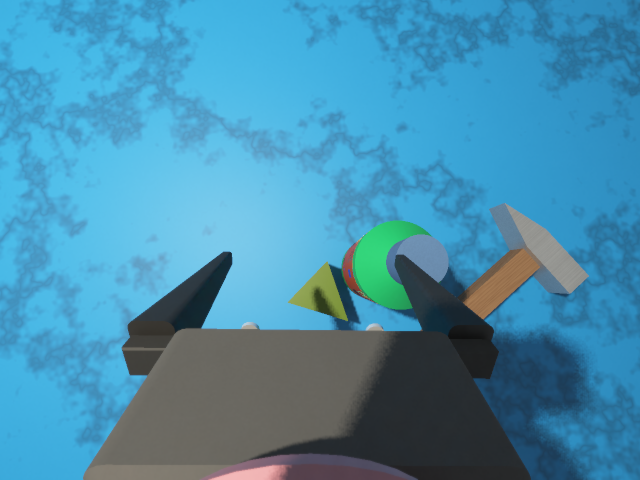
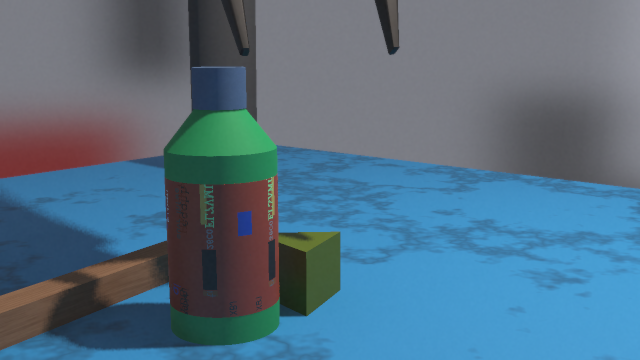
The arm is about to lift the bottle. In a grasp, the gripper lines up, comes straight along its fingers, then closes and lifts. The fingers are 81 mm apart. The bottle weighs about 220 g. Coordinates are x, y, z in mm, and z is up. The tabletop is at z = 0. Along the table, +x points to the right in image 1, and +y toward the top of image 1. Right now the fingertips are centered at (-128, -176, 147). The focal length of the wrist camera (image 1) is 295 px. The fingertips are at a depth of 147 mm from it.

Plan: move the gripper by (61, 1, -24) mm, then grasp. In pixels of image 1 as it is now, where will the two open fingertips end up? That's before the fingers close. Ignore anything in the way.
(350, 259) and (488, 261)

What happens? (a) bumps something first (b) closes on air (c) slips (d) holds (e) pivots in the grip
d
